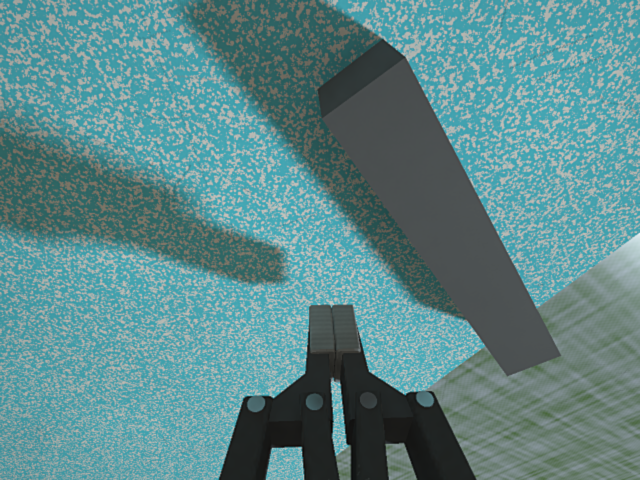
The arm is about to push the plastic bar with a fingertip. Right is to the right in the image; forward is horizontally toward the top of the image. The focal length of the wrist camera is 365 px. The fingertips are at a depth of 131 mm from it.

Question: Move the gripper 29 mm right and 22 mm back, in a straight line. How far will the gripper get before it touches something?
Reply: All the way

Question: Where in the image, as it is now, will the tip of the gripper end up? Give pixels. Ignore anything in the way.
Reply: [402, 355]

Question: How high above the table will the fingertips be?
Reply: 17 mm

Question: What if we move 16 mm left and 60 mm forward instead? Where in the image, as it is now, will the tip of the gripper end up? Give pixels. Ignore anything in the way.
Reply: [274, 166]
